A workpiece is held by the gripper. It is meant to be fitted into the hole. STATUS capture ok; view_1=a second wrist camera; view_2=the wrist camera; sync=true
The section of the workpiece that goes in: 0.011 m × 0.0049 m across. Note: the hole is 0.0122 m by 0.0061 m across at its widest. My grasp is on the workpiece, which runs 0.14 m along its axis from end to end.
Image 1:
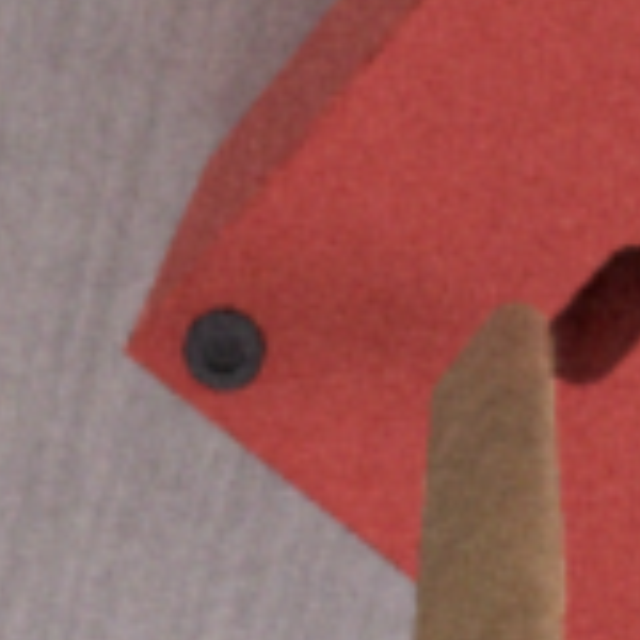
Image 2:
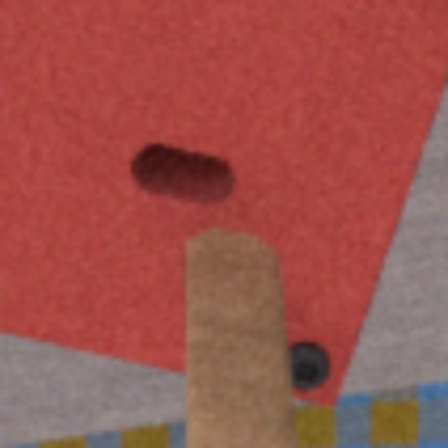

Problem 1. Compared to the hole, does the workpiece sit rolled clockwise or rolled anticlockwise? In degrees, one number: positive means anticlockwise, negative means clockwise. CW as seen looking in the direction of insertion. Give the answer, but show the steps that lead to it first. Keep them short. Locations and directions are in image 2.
Across its leading end, its midline runs from (203, 237) to (259, 247)
Matched to the hole, that would run from (203, 236) to (258, 249)
So it's rolled about 4° anticlockwise
So: +4
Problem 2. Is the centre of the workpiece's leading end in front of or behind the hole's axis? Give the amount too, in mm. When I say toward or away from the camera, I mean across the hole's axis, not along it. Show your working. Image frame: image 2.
Image 2: leading end at (231, 242), hole at (183, 174)
Image 1: leading end at (490, 351), hole at (609, 315)
Let g be the gap along the axis, d the offset away from image 2's camera, and s the offset to the right in image 2
s ≈ 5.4 mm
In image 2 it looks 7.6 mm out along the axis: 0.4 g + 0.92 d - 0.03 s = 7.6
In image 1 it looks 1.2 mm out along the axis: 0.29 g - 0.55 d + 0.79 s = 1.2
Solving: g = 3.0 mm, d = 7.1 mm
So: 7.1 mm behind
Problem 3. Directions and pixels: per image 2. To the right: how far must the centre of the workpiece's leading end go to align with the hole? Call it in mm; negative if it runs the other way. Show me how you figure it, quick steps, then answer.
Leading end at (231, 242), hole at (183, 174)
Gap along the axis ≈ 3.0 mm
Pushed straight in, it lands at (230, 231)
Its miss has a component of 46.7 px to the right
Scale that way ≈ 8.63 px/mm
Offset = 46.7 / 8.63 = 5.4 mm
So: -5.4
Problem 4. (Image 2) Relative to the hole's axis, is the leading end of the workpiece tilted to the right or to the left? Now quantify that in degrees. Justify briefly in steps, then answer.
Leading end at (231, 242)
30 mm back along its center line: (237, 369)
If it were straight, that would be at (235, 369)
The difference has a component of 2.3 px to the right
At about 9.66 px/mm, that's 2.3 / 9.66 = 0.2 mm
Its back end leans asin(0.2 / 30) = 0° that way
So: 0°
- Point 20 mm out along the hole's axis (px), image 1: (621, 401)
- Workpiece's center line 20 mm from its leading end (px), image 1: (489, 444)
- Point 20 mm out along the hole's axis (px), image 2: (182, 252)
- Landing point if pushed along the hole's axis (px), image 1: (490, 339)
